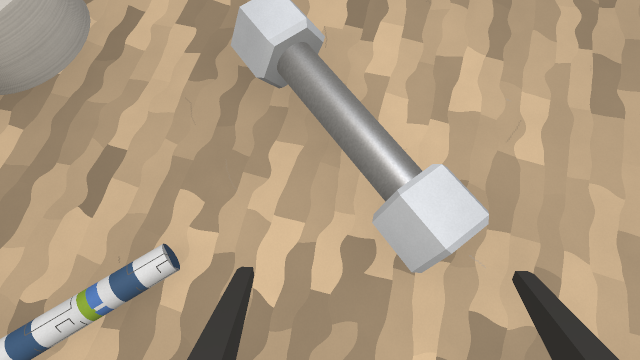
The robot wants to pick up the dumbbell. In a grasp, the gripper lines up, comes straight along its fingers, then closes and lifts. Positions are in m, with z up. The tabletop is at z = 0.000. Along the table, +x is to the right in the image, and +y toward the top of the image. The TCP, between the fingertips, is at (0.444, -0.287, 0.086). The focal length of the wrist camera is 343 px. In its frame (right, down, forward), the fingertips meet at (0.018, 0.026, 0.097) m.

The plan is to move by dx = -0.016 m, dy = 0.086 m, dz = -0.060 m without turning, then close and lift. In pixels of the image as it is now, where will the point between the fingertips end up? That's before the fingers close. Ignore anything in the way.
(324, 117)

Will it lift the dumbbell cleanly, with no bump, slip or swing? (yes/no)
no
